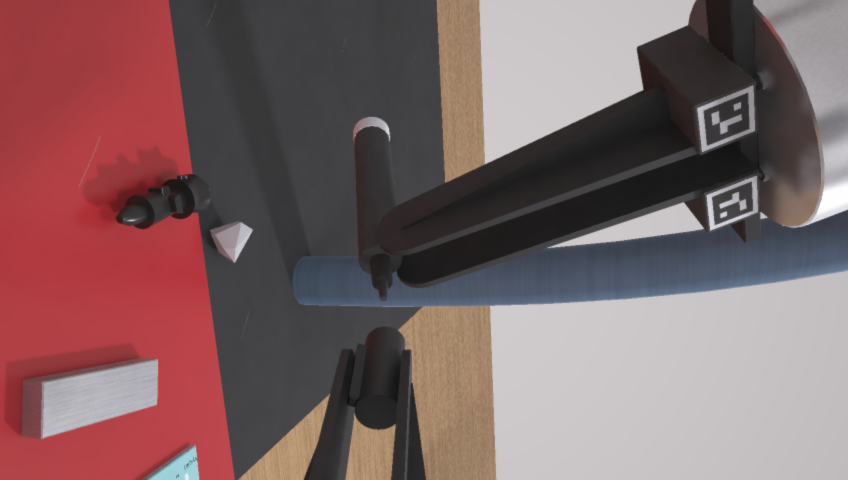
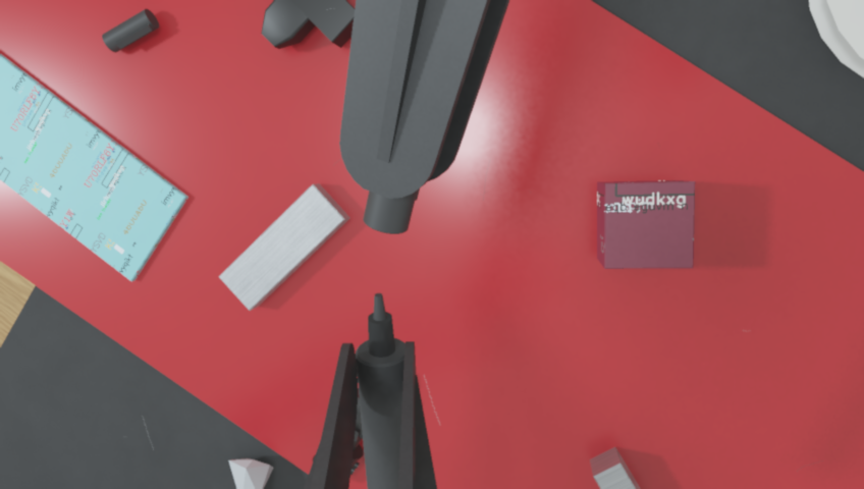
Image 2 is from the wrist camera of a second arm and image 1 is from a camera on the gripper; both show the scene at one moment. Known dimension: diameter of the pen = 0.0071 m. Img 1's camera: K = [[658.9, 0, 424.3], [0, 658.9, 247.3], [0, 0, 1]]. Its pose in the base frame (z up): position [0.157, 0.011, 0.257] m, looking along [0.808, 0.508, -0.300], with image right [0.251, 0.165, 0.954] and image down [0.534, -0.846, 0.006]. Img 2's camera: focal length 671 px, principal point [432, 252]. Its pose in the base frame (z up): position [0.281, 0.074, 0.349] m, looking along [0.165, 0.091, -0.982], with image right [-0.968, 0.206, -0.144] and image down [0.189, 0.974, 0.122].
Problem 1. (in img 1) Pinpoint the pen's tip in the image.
[383, 298]
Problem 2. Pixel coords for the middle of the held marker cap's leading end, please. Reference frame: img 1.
[385, 342]
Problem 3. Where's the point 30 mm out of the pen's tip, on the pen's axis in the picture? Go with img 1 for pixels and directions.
[389, 378]
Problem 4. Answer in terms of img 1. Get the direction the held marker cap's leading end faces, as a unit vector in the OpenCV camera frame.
[0.02, -0.47, 0.88]
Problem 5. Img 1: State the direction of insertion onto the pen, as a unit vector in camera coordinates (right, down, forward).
[-0.10, -0.66, 0.74]
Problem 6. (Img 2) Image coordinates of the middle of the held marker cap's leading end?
[385, 224]
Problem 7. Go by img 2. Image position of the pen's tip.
[378, 294]
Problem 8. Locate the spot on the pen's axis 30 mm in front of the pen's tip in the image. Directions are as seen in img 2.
[370, 183]
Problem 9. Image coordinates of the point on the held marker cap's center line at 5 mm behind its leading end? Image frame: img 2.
[389, 205]
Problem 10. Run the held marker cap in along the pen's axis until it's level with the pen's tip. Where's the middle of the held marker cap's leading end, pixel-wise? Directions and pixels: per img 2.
[389, 295]
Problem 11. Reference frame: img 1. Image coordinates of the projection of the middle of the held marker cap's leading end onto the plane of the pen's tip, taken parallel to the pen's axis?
[382, 292]
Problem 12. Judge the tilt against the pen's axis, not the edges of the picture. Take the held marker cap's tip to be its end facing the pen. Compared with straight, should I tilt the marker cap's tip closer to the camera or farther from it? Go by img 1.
Closer to the camera.
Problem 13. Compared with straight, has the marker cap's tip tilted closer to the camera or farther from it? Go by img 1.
Farther from the camera.
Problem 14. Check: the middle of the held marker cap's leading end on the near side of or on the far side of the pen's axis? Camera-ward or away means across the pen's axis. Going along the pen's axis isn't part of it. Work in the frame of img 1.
Near side
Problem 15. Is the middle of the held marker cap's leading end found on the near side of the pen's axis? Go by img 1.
Yes
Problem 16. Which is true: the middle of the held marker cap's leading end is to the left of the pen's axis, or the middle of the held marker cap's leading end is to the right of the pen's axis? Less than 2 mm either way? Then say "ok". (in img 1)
ok
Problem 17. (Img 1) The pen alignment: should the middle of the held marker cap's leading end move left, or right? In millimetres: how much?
Right, 0.3 mm
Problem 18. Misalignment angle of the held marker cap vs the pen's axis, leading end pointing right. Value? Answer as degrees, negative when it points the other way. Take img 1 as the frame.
6
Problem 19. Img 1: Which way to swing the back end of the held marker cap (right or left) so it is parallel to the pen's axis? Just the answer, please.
Right
